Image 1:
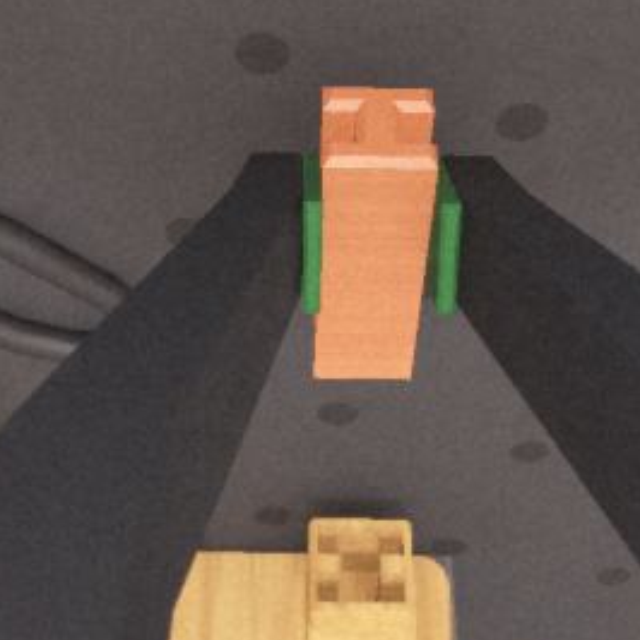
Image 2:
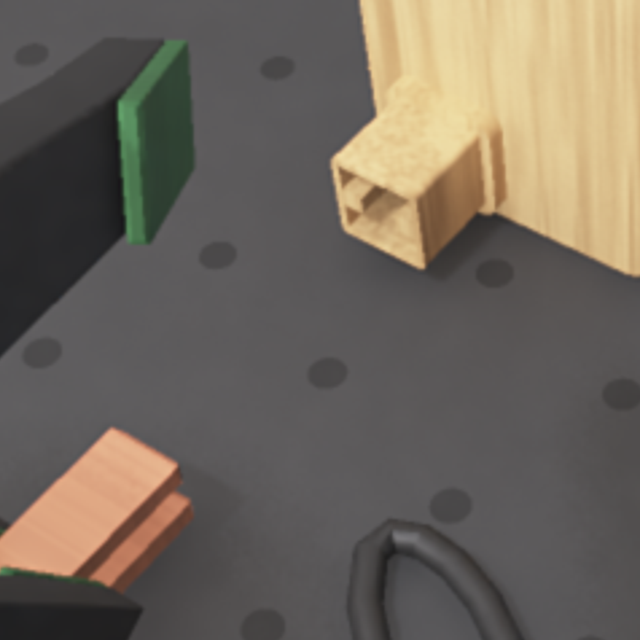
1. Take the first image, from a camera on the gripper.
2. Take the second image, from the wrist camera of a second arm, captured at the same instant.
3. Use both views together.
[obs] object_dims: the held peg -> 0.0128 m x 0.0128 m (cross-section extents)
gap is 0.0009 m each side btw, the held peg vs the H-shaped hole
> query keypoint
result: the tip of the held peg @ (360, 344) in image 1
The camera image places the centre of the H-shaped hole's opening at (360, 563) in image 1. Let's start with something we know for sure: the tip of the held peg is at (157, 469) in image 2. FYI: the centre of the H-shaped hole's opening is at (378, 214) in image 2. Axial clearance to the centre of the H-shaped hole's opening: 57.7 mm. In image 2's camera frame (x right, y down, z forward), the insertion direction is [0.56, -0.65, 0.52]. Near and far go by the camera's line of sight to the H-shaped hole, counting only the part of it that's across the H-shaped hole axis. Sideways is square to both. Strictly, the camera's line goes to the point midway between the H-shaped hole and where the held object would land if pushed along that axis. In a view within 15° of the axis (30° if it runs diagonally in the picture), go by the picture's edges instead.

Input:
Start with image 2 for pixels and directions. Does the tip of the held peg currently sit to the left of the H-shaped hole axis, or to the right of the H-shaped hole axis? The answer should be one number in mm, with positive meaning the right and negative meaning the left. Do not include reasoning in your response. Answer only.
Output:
3.5

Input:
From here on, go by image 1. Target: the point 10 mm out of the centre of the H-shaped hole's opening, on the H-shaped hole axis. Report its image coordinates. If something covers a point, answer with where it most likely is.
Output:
(363, 533)

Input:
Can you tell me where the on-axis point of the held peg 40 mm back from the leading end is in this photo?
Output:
(378, 132)

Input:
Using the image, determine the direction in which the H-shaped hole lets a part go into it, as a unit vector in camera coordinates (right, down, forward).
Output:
[-0.02, 0.58, 0.81]

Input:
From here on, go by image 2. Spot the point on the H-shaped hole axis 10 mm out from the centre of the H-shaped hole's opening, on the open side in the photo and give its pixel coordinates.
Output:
(340, 252)

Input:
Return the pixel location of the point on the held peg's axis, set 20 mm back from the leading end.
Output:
(62, 565)

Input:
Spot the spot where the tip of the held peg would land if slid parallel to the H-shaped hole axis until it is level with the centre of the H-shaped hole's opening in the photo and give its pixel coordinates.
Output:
(393, 229)

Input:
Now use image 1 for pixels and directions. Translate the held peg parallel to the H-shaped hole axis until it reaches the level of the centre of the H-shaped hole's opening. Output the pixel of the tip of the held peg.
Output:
(343, 552)
